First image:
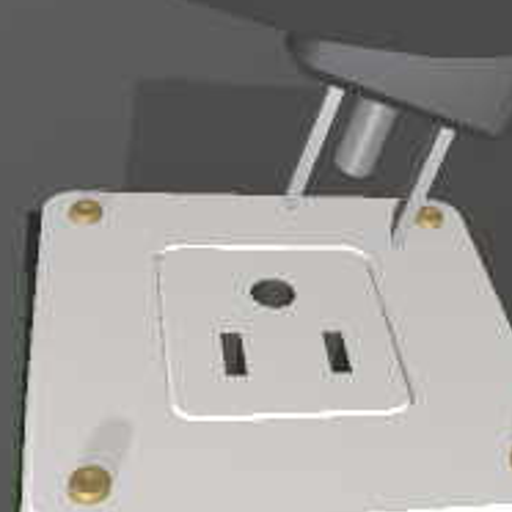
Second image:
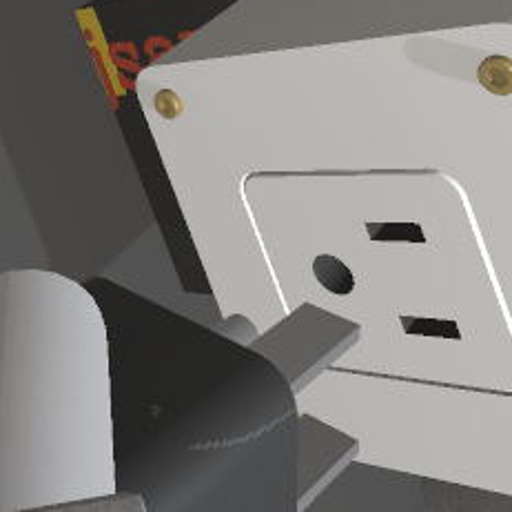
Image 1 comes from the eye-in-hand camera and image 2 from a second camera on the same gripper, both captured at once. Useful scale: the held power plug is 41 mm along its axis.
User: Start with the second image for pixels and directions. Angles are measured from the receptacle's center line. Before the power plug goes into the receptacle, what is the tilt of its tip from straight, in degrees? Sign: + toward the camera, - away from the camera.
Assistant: -6°
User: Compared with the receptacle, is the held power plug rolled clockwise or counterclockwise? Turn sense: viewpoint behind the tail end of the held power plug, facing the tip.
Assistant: Clockwise
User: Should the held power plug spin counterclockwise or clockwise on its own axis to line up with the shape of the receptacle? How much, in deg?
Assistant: Counterclockwise, 17 degrees
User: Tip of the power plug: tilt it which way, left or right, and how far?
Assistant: 9° to the left
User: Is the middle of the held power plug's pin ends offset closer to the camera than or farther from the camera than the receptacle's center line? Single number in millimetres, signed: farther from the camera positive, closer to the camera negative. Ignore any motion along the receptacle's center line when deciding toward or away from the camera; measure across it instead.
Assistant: -4.3
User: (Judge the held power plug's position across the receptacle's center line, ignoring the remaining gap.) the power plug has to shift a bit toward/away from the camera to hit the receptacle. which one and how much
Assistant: away, 4.3 mm
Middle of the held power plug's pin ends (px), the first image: (347, 191)
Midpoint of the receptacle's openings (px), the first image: (279, 323)
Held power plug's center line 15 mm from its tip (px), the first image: (394, 83)
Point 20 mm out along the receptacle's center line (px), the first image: (305, 192)
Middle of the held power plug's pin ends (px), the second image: (290, 354)
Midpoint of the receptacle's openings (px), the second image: (374, 277)
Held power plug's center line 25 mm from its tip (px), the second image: (136, 479)
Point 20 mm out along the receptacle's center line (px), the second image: (297, 381)
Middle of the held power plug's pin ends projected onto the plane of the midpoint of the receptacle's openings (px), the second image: (374, 245)
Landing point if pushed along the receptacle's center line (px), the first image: (317, 332)
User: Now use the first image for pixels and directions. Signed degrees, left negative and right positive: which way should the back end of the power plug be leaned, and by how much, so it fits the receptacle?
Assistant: -10°
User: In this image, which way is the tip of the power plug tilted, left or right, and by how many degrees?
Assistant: Left, 10 degrees
